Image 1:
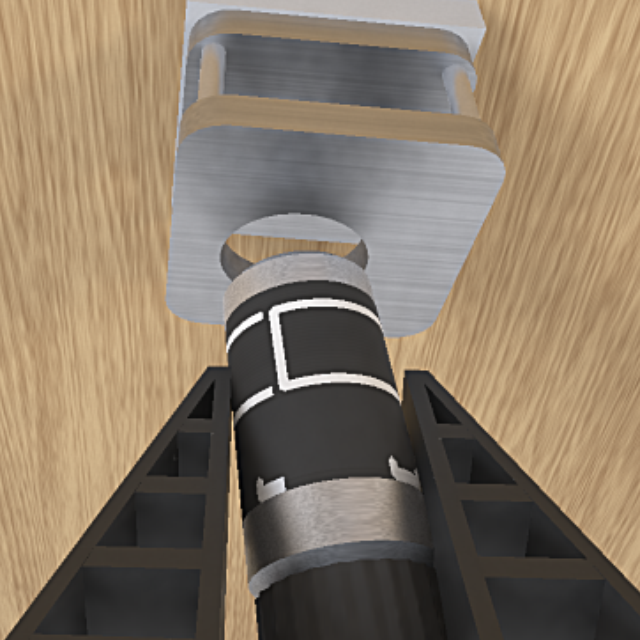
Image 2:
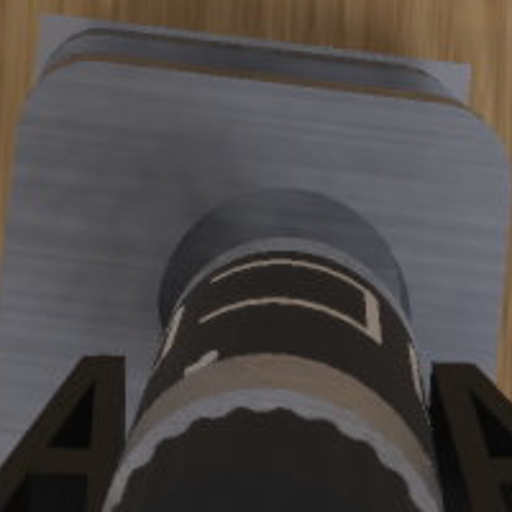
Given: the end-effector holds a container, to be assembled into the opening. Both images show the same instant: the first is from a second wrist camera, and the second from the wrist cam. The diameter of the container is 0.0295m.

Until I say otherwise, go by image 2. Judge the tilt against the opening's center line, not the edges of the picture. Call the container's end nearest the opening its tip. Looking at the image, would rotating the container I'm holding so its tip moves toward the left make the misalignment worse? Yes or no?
No

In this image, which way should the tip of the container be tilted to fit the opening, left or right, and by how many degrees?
Left, 7 degrees

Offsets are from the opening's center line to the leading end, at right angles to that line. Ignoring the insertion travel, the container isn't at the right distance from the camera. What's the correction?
Bring it closer to the camera.

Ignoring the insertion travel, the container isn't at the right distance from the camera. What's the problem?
It's too far from the camera.

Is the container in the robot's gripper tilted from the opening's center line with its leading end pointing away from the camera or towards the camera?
away
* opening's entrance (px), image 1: (293, 259)
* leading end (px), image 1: (295, 288)
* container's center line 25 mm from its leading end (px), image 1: (316, 415)
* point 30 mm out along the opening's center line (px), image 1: (299, 404)
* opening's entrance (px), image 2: (283, 316)
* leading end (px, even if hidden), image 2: (290, 362)
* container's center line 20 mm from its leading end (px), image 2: (284, 431)
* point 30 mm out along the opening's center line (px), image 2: (308, 414)
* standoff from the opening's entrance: 8.2 mm
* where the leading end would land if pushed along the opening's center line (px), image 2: (284, 337)
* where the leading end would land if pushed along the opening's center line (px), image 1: (293, 252)
